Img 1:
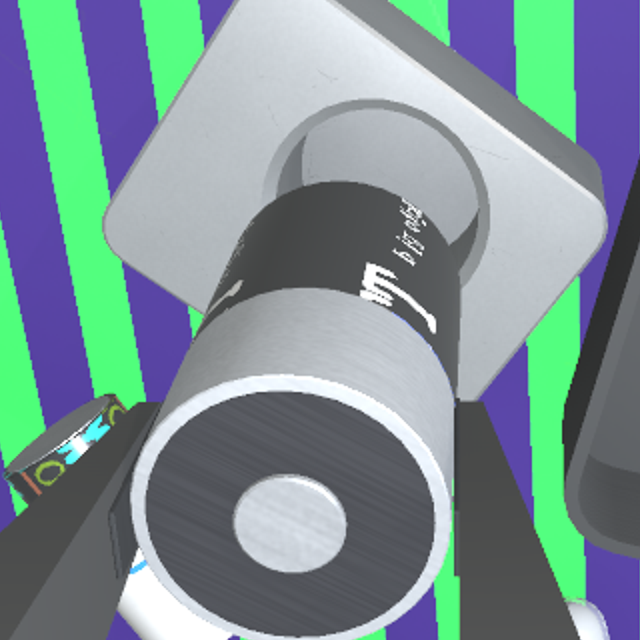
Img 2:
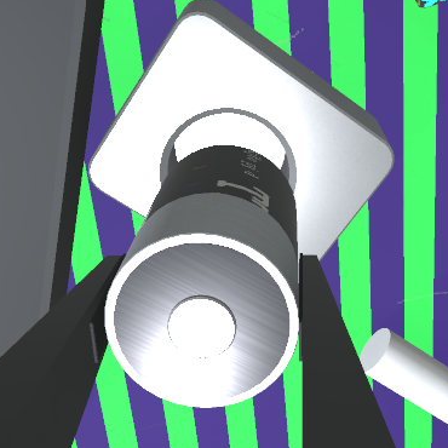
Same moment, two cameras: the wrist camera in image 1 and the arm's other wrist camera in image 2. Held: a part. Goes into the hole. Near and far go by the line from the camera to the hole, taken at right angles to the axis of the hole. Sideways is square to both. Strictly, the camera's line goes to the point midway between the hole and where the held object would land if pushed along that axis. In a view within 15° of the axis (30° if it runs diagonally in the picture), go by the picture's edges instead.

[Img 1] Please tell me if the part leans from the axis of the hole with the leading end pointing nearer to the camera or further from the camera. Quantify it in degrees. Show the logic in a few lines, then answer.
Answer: If it were straight, the part would be seen about 21° from end-on
It's seen about 23° from end-on
Its rear end leans 23 - 21 = 2° further from the camera, so its leading end points nearer to the camera
So: nearer, 2°
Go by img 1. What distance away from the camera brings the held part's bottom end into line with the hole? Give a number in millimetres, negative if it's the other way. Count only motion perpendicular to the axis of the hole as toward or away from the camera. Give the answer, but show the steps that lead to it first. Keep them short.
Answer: Img 1: leading end at [345, 292], hole at [375, 215]
Img 2: leading end at [227, 212], hole at [228, 175]
Let g be the gap along the axis, d the offset away from img 1's camera, and s the offset to the right in img 1
s ≈ 0.3 mm
In img 1 it looks 11.7 mm out along the axis: 0.3 g + 0.95 d = 11.7
In img 2 it looks 8.7 mm out along the axis: 0.32 g - 0.9 d - 0.28 s = 8.7
Solving: g = 32.9 mm, d = 1.9 mm
So: -1.9
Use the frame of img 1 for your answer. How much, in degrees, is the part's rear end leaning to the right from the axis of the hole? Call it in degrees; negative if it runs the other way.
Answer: +4
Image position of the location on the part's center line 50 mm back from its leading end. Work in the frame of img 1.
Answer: [303, 467]
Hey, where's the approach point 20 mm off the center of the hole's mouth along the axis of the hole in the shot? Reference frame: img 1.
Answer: [359, 252]
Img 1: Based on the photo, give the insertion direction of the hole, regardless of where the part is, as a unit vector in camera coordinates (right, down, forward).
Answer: [0.05, -0.44, 0.90]
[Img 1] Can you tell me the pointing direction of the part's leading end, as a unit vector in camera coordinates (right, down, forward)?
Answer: [0.00, -0.49, 0.87]
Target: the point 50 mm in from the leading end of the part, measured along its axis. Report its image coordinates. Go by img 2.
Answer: [208, 298]
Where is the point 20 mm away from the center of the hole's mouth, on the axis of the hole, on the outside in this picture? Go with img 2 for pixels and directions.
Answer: [226, 201]
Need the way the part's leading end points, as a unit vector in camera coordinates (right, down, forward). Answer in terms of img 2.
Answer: [-0.03, -0.40, 0.92]
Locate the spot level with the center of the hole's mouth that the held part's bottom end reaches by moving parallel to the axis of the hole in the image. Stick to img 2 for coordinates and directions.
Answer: [230, 169]
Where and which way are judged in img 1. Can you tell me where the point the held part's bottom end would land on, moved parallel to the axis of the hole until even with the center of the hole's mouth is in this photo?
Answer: [373, 226]
